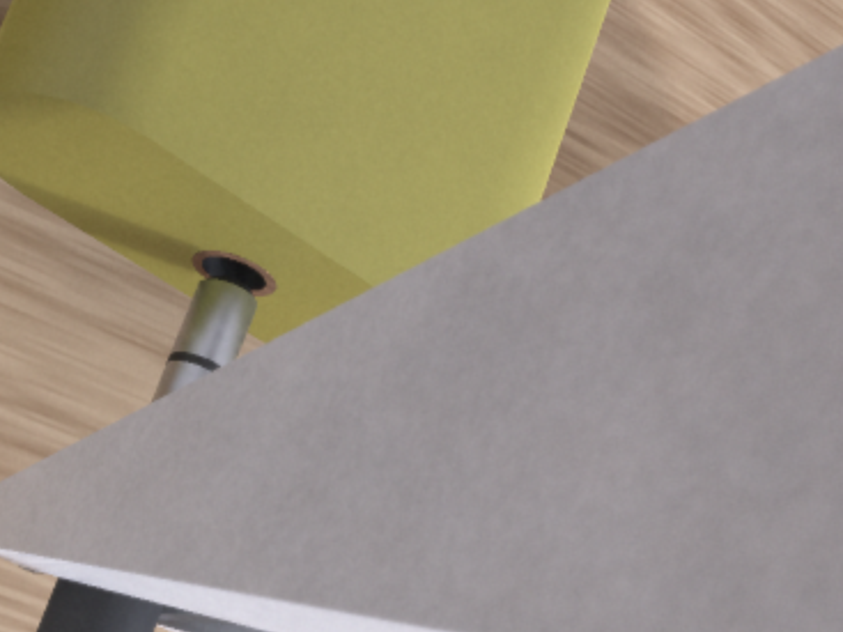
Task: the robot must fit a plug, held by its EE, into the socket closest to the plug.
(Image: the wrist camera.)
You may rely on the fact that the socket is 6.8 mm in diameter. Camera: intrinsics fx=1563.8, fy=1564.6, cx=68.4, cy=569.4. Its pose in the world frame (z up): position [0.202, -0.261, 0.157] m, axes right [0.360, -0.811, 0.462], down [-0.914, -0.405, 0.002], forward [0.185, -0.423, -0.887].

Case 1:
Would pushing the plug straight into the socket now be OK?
Yes. It's lined up and straight, so slide it straight in.

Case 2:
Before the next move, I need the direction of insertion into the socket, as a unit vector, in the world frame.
[1.00, 0.00, 0.00]

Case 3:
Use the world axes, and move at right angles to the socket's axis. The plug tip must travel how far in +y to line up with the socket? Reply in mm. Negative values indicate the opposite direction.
0.2

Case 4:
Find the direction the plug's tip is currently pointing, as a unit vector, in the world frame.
[1.00, -0.01, 0.00]
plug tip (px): (230, 286)
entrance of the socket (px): (234, 273)
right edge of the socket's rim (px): (266, 285)
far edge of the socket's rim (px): (229, 285)
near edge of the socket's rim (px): (239, 260)
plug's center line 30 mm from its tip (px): (122, 561)
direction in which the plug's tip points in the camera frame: [0.37, -0.91, 0.19]
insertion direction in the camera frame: [0.36, -0.91, 0.18]
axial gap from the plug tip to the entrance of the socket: 1.4 mm
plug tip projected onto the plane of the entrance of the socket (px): (235, 274)
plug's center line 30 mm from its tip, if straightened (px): (124, 562)
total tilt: 0°
